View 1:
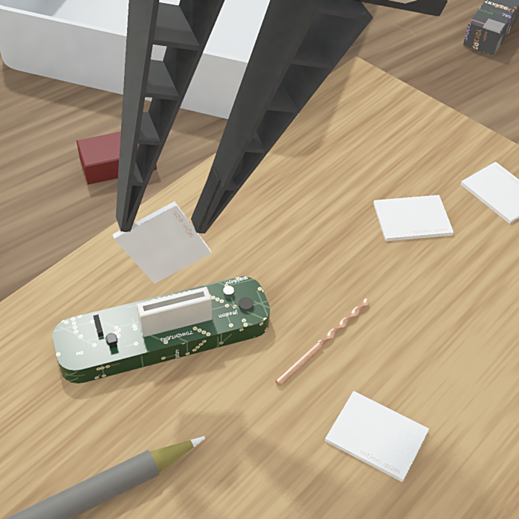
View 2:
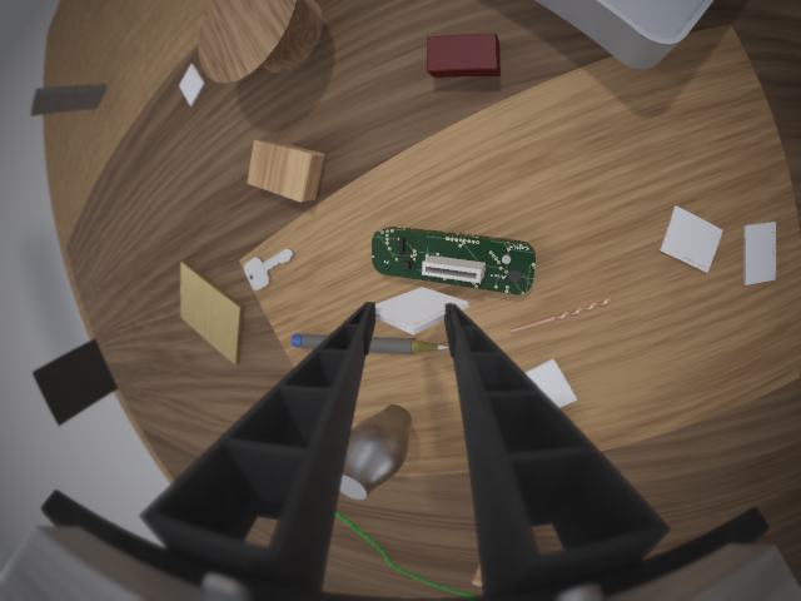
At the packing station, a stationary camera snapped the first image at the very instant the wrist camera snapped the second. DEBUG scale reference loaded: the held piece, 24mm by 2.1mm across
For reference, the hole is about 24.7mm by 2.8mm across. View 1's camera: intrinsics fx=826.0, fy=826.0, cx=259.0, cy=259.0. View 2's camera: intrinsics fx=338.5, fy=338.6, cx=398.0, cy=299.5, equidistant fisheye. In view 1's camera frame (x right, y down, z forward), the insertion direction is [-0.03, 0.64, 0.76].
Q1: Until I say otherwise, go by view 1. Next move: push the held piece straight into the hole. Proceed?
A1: No. Swing the held piece's tail end 21° right and 6° away from the camera, pivoting on its leading end. Move the held piece 4.1 mm left and 2.3 mm away from the camera. Then slide it straight in.
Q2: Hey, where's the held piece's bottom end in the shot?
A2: [182, 266]
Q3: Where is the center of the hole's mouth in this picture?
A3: [174, 301]
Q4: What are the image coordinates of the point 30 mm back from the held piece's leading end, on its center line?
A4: [146, 223]
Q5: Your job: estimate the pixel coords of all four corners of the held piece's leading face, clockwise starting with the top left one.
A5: [153, 279], [210, 249], [211, 253], [154, 283]
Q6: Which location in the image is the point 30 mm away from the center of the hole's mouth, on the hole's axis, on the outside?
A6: [169, 251]
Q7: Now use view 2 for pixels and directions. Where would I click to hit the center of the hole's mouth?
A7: [450, 272]
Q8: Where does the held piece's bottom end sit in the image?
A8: [444, 296]
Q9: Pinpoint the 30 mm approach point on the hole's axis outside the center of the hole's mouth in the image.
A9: [431, 293]
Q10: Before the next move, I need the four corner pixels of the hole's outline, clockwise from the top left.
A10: [425, 266], [476, 273], [476, 279], [425, 271]
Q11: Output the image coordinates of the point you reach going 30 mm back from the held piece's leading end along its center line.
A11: [391, 319]
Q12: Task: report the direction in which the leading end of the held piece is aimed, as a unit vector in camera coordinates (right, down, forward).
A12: [0.71, -0.27, 0.66]
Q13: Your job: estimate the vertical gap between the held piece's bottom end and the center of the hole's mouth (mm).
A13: 23.3 mm
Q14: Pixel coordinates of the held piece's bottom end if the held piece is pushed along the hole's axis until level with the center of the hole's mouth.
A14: [457, 279]
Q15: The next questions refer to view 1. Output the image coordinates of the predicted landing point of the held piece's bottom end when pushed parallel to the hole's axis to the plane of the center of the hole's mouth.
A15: [184, 304]
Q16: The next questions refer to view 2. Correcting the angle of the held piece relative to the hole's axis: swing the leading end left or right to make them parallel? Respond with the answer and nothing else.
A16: left
